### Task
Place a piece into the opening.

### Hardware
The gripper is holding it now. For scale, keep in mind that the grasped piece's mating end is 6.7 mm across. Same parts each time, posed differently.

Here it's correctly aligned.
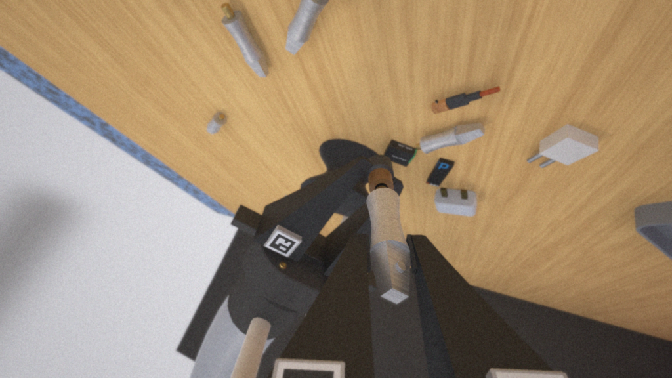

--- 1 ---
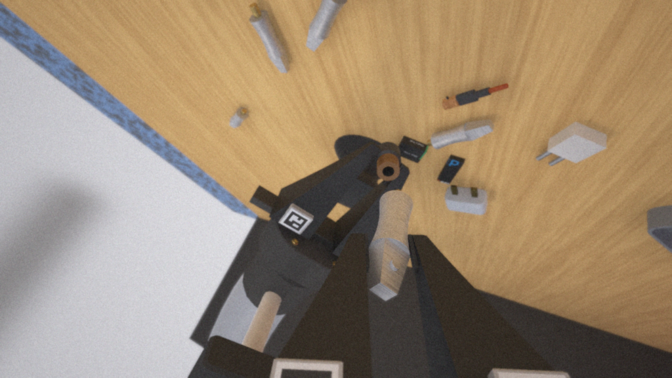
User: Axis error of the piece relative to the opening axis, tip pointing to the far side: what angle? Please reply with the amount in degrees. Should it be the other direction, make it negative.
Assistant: 3
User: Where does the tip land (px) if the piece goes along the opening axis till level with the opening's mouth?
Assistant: (395, 175)
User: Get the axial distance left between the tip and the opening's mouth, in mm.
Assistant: 19.1

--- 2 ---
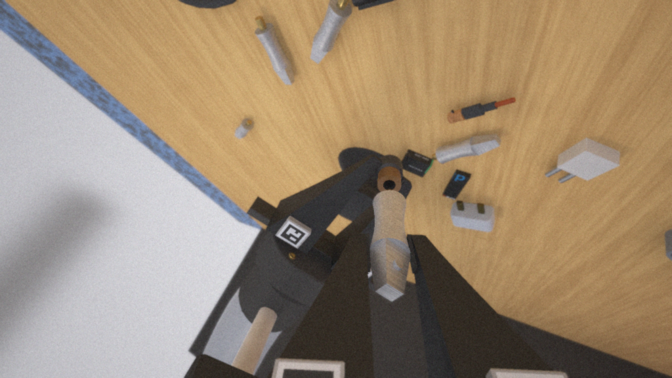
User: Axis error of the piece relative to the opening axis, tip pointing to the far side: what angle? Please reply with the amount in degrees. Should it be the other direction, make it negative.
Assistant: 0
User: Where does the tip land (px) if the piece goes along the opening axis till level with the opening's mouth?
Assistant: (389, 185)
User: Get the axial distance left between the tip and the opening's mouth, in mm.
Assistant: 9.2

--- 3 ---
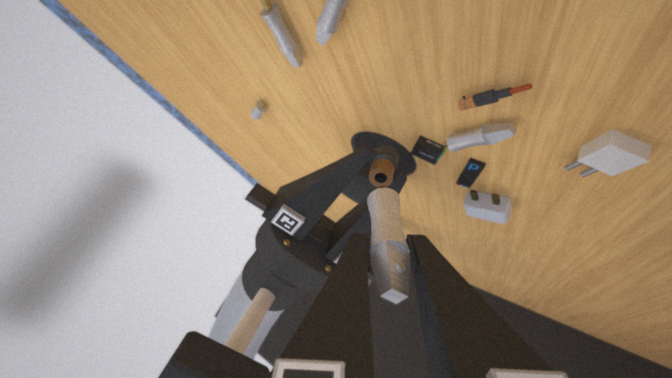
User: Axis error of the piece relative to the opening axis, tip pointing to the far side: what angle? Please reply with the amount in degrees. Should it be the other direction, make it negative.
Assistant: 2
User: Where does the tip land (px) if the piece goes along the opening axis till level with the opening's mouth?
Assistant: (384, 182)
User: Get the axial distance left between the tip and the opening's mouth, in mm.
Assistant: 7.7

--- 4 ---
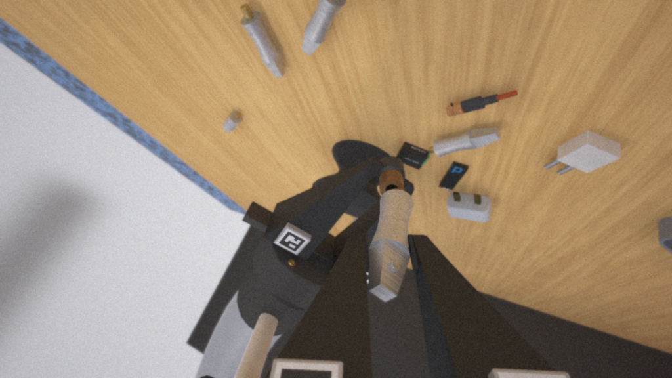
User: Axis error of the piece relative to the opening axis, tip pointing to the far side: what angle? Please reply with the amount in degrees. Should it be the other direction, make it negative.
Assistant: 2
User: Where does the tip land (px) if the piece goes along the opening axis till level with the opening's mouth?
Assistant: (397, 189)
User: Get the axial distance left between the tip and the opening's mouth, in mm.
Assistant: 2.5

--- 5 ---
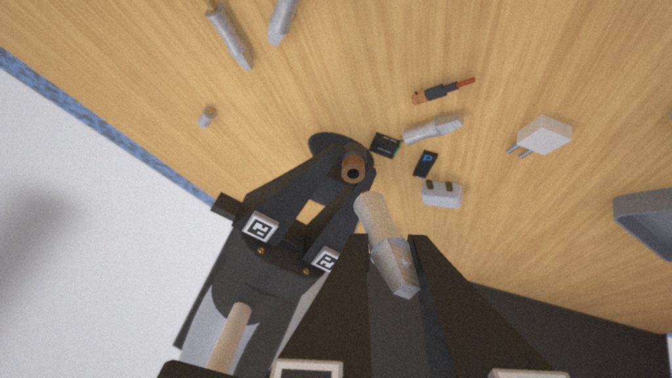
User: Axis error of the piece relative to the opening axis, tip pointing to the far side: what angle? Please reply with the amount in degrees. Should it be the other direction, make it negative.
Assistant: 5
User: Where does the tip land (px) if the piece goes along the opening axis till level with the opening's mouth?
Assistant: (364, 183)
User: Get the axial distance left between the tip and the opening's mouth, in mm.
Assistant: 11.3

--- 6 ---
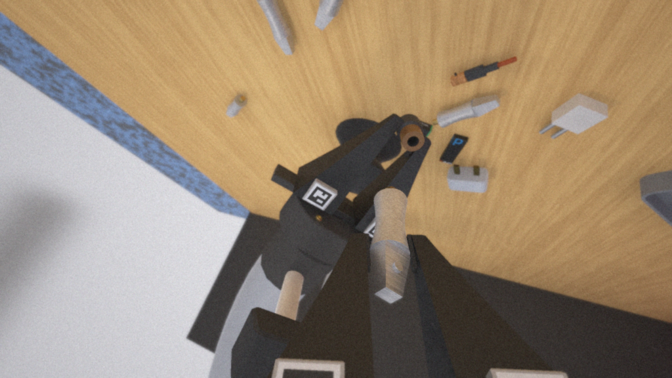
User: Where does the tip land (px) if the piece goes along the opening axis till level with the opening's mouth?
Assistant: (385, 159)
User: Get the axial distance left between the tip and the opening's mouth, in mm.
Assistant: 32.8
